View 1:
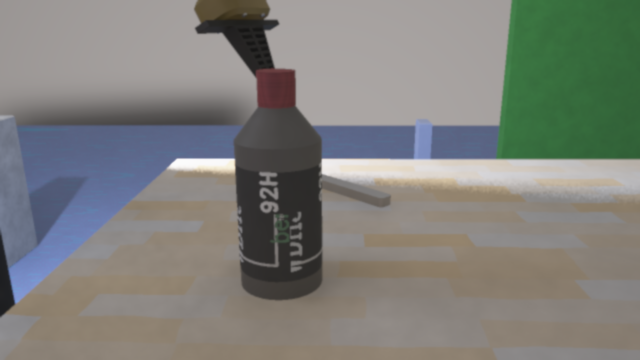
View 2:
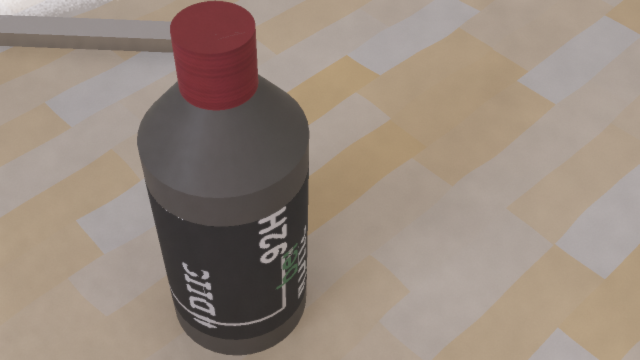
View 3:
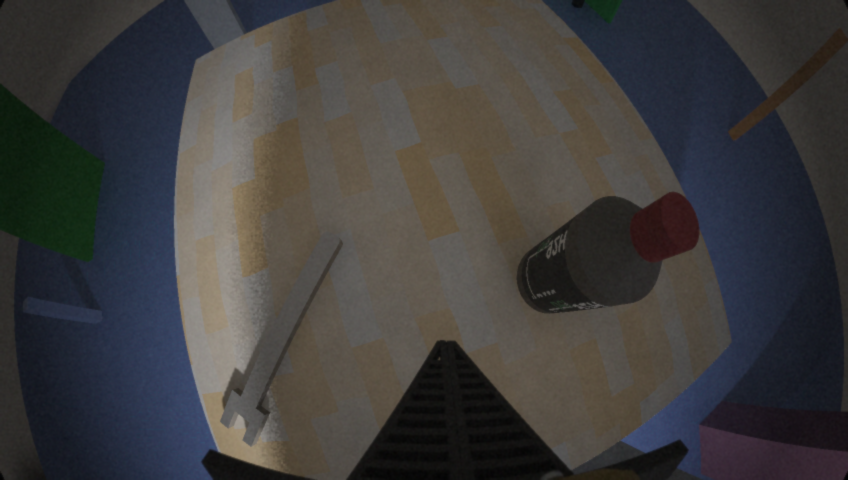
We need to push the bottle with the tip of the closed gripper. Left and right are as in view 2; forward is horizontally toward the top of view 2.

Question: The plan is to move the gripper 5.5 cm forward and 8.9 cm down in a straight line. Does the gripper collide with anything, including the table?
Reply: No.
